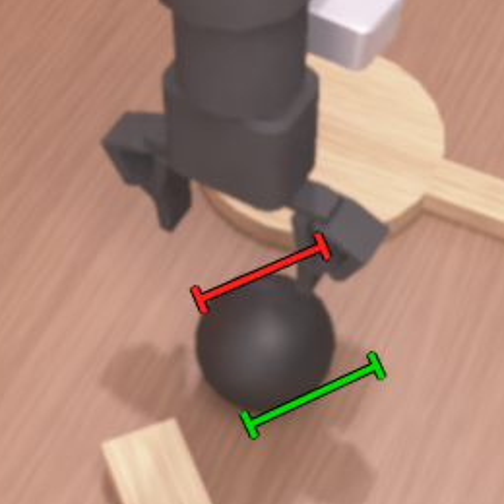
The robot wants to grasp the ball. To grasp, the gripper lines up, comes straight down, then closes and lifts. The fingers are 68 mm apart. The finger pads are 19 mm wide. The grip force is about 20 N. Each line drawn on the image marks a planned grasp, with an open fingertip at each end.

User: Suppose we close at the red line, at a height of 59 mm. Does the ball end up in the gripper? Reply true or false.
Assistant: false
